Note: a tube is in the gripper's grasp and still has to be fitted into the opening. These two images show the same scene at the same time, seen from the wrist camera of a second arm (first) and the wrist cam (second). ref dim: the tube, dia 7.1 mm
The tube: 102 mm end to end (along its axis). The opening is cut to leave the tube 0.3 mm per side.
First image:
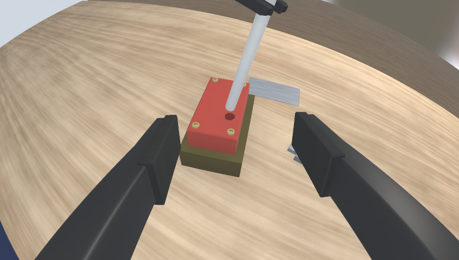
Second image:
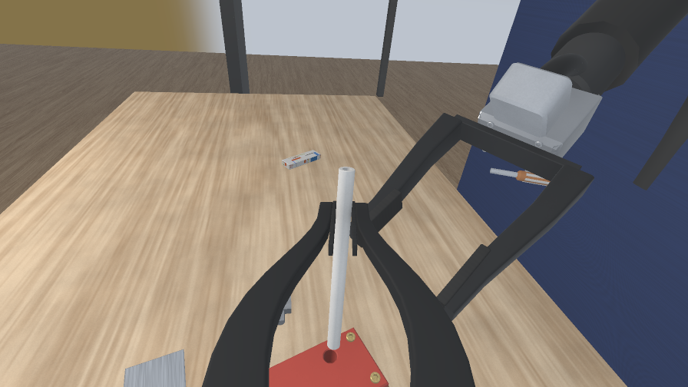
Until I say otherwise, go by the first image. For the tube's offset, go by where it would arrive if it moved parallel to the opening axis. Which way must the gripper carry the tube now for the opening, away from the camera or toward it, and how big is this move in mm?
Away from the camera, 1.4 mm.
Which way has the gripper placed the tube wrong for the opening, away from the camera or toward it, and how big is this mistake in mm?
Toward the camera, 1.4 mm.
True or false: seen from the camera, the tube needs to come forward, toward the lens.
False
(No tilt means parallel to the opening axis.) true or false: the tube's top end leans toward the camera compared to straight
true
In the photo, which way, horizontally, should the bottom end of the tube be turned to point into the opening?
Right
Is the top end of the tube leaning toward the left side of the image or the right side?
Right side
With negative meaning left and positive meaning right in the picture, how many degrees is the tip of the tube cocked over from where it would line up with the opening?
-10°
